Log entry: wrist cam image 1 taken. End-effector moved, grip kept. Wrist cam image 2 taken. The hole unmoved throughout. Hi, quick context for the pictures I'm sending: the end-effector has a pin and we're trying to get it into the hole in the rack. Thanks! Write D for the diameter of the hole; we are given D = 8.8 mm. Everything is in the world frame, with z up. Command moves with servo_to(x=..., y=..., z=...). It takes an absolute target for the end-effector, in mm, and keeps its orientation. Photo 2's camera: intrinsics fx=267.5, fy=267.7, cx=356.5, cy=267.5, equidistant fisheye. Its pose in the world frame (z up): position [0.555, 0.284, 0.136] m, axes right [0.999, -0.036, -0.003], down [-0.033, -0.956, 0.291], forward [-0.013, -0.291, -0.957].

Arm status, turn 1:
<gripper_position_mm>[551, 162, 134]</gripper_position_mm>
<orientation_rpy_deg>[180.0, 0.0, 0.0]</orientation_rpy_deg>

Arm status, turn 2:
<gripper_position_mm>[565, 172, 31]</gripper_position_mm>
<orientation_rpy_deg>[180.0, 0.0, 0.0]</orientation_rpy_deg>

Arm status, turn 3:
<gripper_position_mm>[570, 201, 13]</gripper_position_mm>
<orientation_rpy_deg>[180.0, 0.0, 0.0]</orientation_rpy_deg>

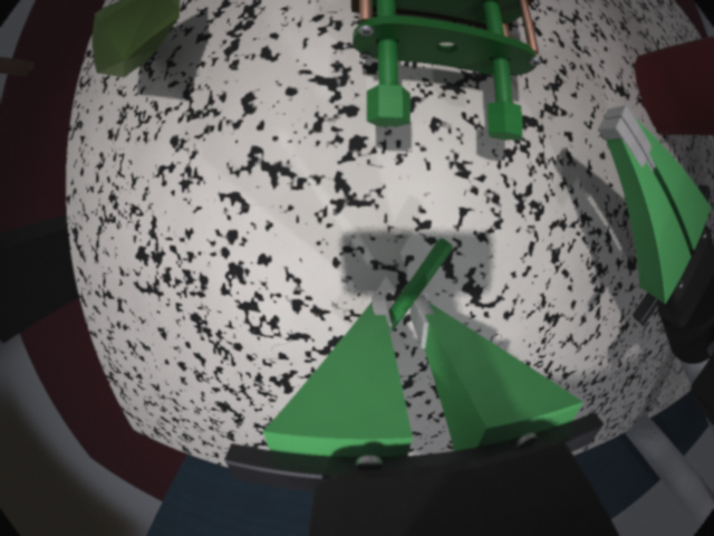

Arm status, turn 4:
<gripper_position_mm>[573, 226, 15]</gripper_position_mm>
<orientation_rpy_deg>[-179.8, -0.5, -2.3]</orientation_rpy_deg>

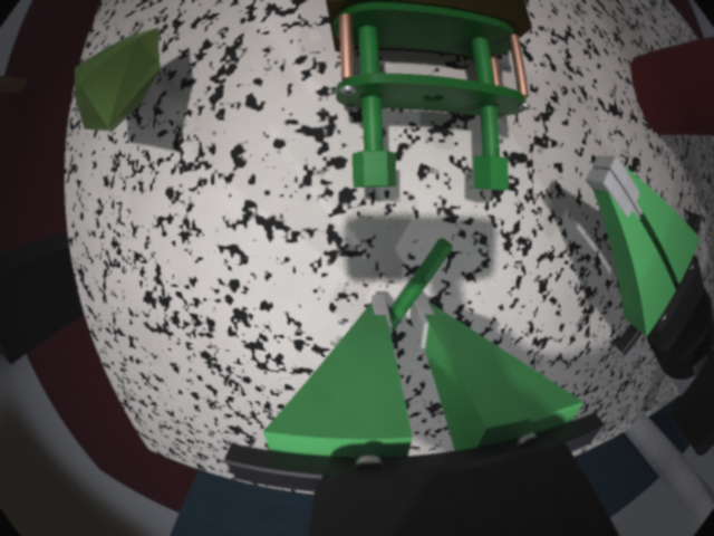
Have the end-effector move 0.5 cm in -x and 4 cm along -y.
servo_to(x=568, y=186, z=15)
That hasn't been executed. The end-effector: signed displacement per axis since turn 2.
[8, 54, -16]
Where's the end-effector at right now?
[573, 226, 15]
